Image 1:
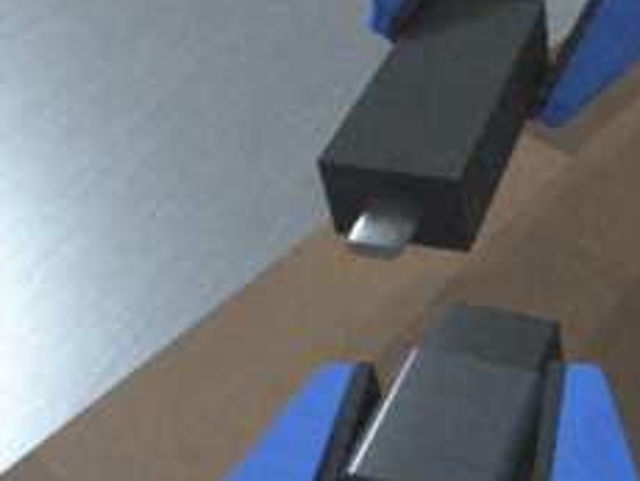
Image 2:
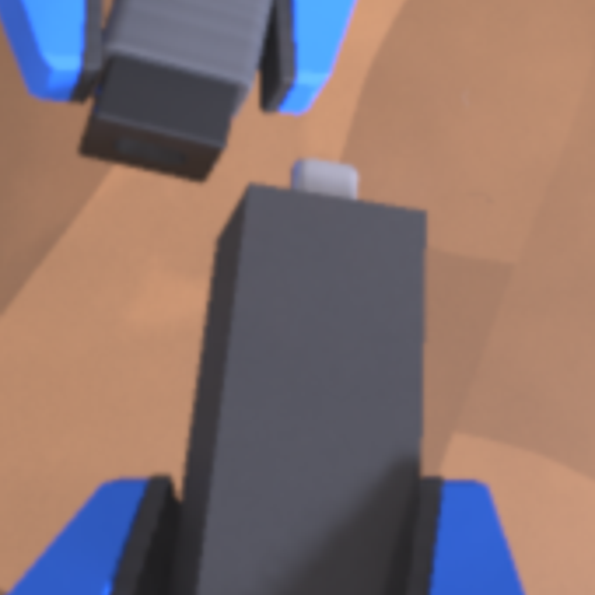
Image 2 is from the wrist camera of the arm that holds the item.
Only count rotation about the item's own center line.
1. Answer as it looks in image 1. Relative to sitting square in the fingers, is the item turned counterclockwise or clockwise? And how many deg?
Counterclockwise, 26 degrees
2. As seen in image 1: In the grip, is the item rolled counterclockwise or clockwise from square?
Counterclockwise
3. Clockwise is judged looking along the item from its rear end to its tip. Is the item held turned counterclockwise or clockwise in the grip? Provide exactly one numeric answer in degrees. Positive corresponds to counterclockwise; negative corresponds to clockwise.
-26
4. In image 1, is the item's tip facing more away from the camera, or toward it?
Toward
